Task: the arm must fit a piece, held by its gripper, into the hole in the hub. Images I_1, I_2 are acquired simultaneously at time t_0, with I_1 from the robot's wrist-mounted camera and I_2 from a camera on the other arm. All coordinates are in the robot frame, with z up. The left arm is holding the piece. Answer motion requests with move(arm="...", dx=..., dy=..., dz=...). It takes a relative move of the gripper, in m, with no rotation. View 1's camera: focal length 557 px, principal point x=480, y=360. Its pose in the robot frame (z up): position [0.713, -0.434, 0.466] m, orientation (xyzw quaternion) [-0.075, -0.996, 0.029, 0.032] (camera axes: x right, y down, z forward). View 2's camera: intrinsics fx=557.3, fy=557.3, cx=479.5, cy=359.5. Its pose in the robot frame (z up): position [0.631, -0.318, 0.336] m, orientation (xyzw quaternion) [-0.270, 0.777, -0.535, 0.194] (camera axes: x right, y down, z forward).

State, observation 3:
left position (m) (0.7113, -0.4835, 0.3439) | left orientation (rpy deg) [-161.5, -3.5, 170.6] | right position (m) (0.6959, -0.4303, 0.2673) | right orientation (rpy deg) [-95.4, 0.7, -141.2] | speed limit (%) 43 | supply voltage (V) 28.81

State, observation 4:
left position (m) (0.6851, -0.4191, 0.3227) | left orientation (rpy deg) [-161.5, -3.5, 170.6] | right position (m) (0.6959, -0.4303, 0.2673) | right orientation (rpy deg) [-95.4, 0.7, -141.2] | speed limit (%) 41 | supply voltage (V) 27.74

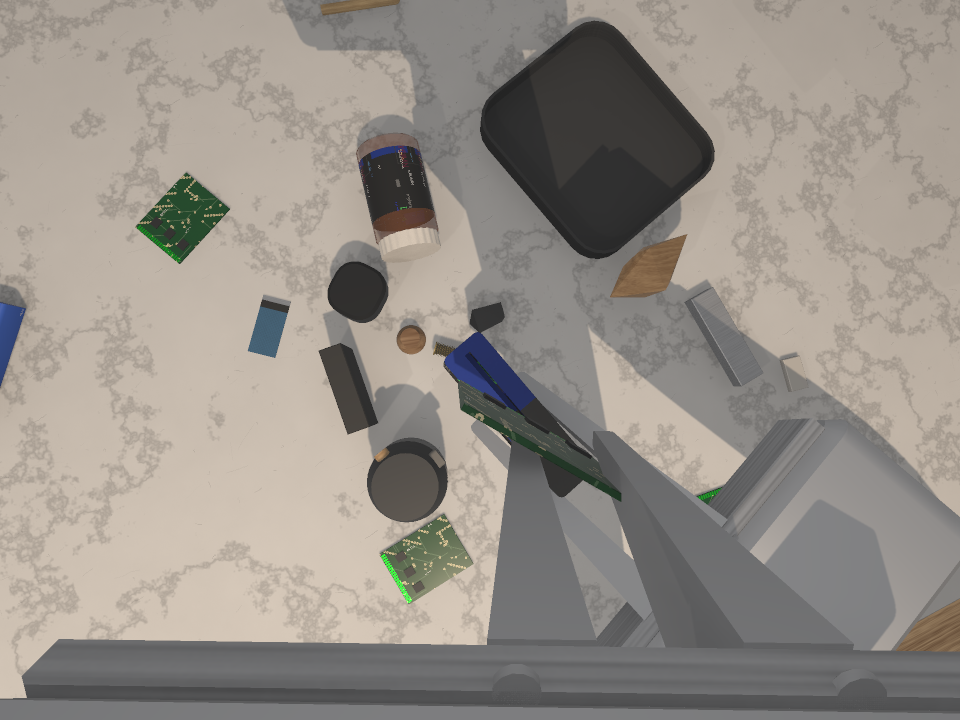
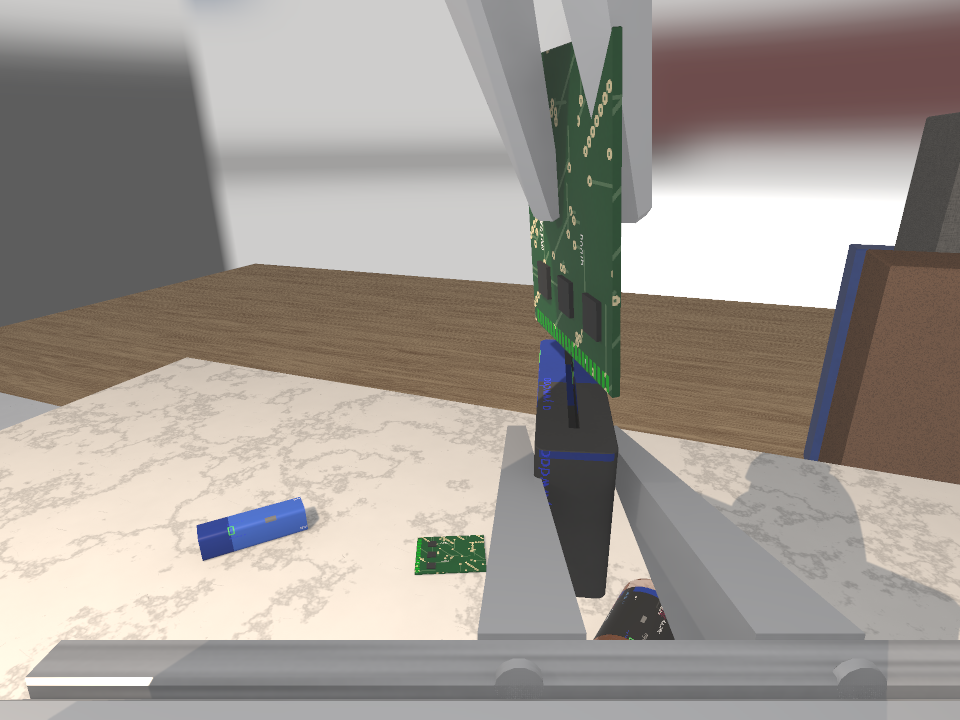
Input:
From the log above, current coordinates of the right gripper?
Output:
(0.6959, -0.4303, 0.2673)
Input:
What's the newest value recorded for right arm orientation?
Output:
[-95.4, 0.7, -141.2]
